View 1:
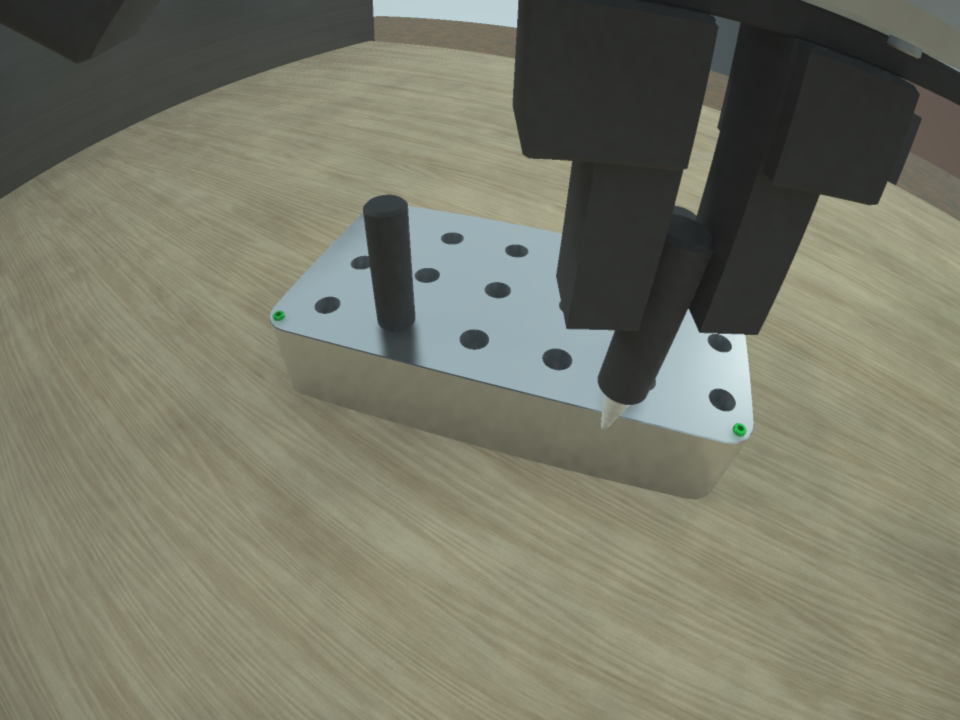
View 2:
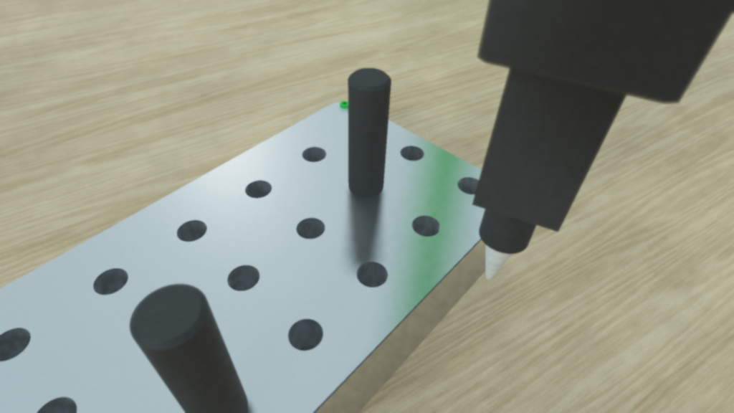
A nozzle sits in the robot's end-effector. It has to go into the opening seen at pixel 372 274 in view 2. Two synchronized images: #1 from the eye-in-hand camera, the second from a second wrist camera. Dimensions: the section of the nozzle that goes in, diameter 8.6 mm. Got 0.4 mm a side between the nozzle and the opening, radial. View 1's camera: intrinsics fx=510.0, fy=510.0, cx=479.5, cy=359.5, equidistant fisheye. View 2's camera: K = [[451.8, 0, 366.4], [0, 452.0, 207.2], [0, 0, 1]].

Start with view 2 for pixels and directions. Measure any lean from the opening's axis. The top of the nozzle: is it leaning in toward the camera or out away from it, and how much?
Out away from the camera, 4 degrees
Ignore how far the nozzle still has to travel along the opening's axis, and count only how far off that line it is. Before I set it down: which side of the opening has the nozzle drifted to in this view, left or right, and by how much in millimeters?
Right, 32.4 millimeters
